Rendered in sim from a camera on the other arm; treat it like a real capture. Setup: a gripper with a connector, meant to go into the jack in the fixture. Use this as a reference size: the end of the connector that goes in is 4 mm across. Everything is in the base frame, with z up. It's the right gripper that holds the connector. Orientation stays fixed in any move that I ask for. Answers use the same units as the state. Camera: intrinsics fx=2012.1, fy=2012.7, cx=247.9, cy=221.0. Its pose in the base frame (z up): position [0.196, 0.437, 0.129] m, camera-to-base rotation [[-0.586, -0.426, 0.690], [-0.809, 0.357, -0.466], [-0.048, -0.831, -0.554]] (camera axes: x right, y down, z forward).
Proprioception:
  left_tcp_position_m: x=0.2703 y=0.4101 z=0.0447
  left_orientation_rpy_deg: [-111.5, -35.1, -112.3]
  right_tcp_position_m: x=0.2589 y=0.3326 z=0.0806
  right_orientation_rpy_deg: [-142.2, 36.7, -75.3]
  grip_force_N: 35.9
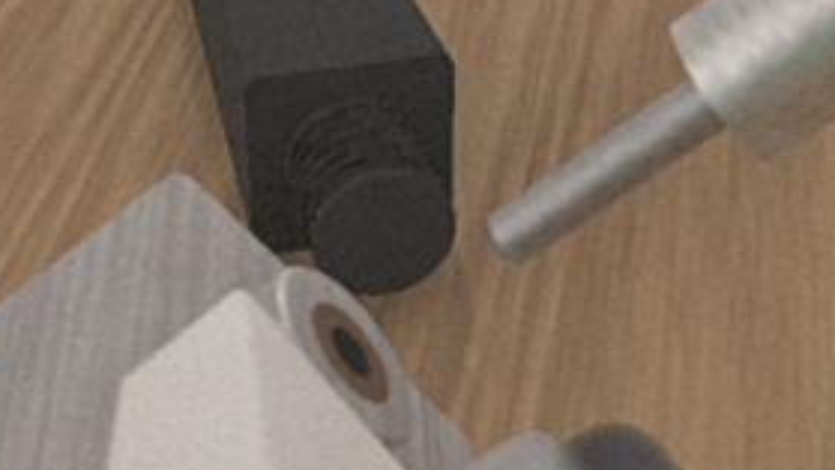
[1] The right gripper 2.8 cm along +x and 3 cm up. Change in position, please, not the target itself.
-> x=0.0280 y=0.0000 z=0.0300
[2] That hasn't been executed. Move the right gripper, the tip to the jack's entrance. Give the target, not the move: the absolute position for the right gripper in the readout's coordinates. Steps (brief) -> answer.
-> Now at x=0.2589 y=0.3326 z=0.0806
Move by x=0.0035 y=0.0101 z=-0.0063
x: 0.2589 + 0.0035 = 0.2624
y: 0.3326 + 0.0101 = 0.3427
z: 0.0806 - 0.0063 = 0.0743
Answer: x=0.2624 y=0.3427 z=0.0743
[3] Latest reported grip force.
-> 35.9 N
